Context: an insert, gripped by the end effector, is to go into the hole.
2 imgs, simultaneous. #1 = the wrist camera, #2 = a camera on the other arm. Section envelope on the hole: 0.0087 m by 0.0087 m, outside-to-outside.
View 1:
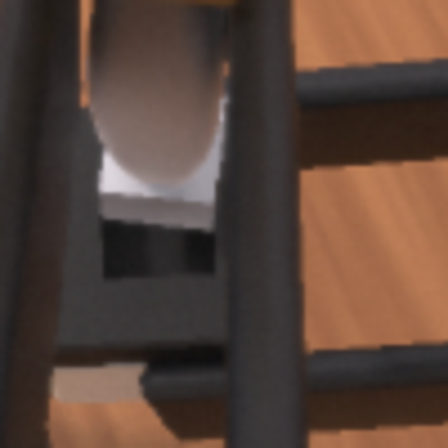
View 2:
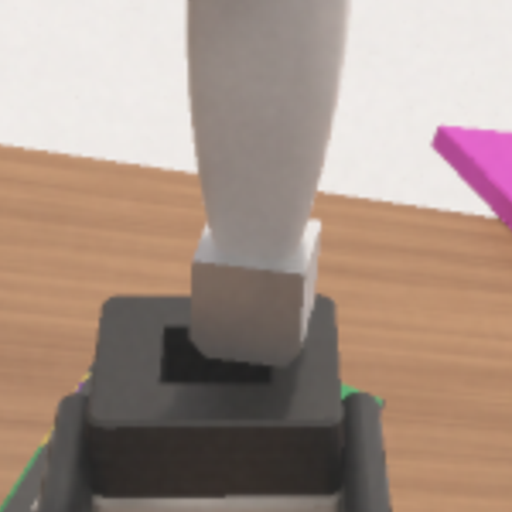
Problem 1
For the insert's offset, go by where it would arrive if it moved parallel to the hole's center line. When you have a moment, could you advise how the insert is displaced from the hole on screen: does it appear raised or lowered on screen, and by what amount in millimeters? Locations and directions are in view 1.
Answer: Raised, 2.9 mm
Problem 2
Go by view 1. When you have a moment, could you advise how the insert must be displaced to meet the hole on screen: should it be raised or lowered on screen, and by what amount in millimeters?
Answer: Lowered, 2.9 mm
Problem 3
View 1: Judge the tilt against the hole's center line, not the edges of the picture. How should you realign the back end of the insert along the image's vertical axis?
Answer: Tilt it down
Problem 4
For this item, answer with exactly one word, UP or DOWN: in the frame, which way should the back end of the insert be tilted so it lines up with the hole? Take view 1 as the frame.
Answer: DOWN
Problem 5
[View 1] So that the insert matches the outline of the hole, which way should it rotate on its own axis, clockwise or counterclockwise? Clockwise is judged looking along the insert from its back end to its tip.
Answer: Counterclockwise
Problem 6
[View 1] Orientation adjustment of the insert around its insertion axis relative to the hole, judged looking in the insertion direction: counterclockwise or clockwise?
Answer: counterclockwise
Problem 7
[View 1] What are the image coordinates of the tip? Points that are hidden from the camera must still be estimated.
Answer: [164, 180]
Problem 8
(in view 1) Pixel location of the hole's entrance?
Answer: [157, 221]
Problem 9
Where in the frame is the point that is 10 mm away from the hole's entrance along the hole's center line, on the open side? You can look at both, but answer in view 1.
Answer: [155, 188]
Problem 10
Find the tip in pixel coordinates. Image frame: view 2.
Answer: [252, 341]
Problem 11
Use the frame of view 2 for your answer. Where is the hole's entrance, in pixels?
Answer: [216, 353]
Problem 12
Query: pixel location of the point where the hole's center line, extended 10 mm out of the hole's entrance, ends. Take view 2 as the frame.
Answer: [213, 242]
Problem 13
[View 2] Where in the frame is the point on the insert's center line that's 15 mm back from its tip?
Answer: [261, 168]
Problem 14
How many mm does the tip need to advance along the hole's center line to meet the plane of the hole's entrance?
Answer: 1.6 mm
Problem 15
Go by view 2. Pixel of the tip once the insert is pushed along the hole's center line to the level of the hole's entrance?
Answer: [252, 358]
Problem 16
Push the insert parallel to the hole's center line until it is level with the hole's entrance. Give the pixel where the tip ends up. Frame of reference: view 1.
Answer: [164, 185]
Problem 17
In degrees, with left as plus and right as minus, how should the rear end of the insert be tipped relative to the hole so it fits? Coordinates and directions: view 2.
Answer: +3°
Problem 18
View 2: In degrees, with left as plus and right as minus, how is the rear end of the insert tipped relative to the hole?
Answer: -3°
